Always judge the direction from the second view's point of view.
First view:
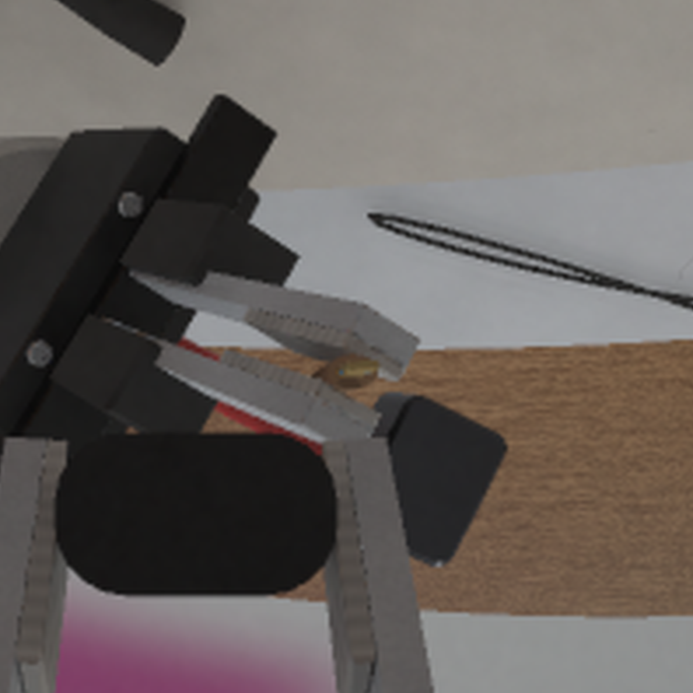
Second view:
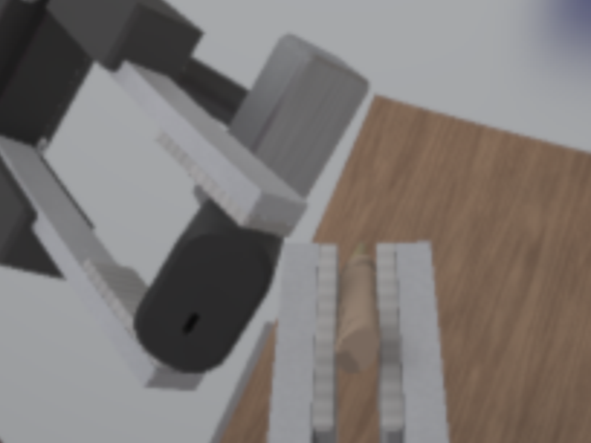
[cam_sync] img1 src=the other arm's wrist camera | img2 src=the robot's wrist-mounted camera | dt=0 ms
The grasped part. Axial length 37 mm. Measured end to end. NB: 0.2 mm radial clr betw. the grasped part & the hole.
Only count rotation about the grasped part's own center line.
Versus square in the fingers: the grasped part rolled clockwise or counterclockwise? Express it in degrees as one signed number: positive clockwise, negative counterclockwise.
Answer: 29
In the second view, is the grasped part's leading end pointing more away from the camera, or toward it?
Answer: Away
